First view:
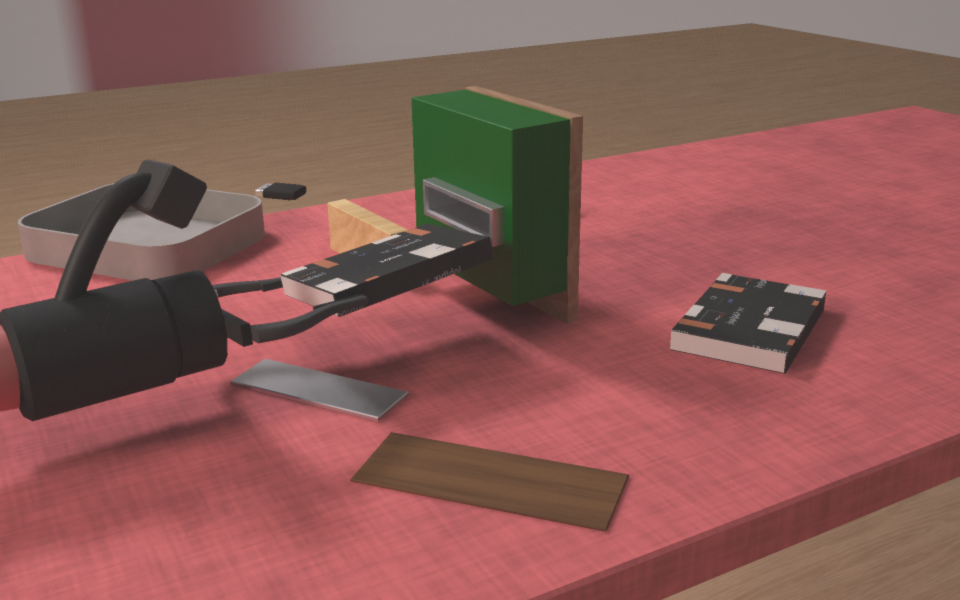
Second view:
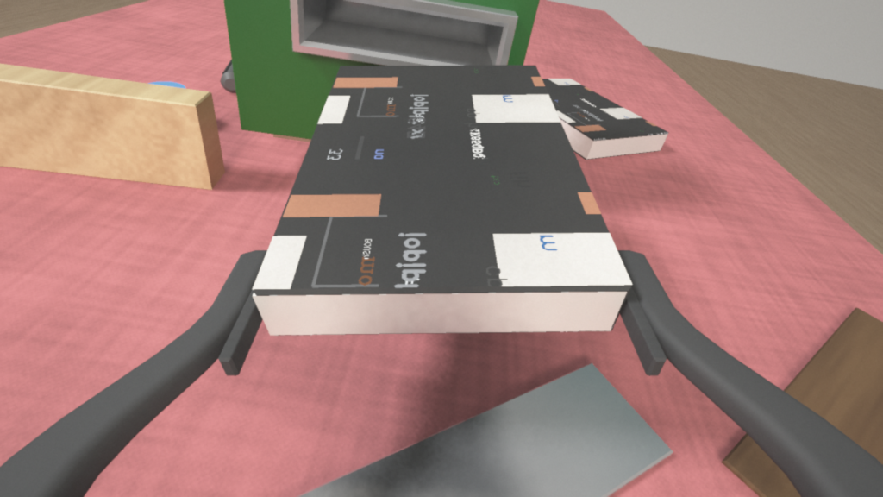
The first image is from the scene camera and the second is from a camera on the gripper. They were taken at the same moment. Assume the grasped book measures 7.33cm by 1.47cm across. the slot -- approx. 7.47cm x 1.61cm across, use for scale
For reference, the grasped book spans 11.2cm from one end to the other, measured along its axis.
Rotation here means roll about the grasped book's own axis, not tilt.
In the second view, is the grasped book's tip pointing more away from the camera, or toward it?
away
